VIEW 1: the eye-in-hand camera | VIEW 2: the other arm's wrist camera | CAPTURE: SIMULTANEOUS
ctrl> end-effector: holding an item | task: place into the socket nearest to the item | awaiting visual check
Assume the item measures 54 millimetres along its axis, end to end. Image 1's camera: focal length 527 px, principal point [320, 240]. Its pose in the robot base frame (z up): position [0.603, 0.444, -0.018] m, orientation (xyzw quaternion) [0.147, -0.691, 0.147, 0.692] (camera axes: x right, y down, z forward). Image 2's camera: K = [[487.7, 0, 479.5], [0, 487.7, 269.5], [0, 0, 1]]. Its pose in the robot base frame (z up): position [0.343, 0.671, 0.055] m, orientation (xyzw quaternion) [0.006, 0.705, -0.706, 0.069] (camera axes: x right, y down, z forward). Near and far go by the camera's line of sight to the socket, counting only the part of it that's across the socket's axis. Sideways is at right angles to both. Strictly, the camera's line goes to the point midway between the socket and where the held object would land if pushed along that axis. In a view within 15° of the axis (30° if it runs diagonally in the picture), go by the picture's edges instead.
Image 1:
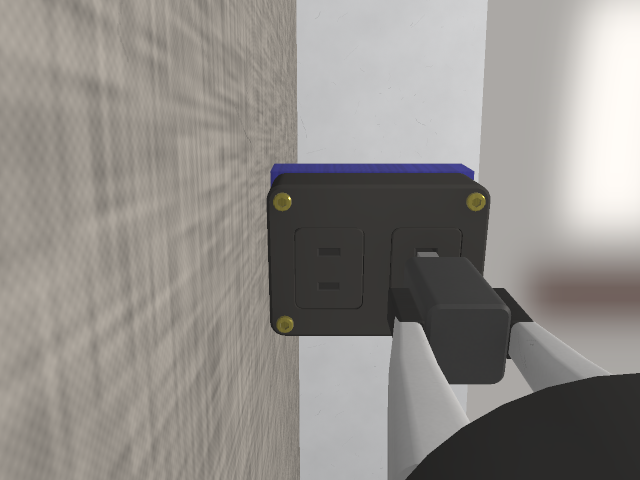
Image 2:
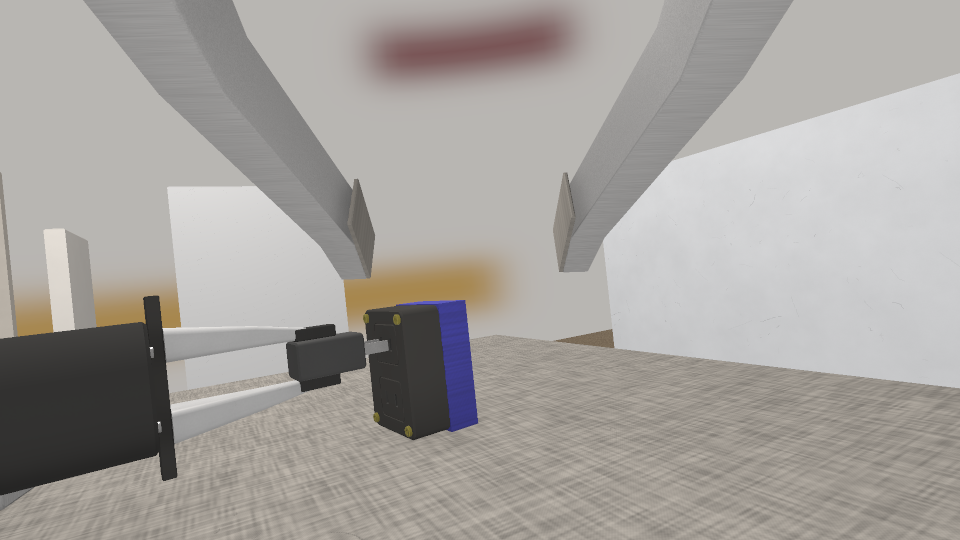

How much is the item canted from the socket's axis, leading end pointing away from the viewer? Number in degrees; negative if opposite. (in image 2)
0
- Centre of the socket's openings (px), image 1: [425, 269]
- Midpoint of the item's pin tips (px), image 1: [425, 271]
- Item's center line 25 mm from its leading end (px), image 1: [441, 300]
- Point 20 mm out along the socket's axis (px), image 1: [437, 291]
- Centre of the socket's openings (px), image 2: [385, 344]
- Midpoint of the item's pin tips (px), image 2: [383, 344]
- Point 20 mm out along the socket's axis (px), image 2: [354, 349]
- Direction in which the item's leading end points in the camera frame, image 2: [0.81, -0.08, 0.59]
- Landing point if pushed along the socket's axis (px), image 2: [385, 344]
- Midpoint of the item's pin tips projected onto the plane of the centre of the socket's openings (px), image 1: [424, 269]
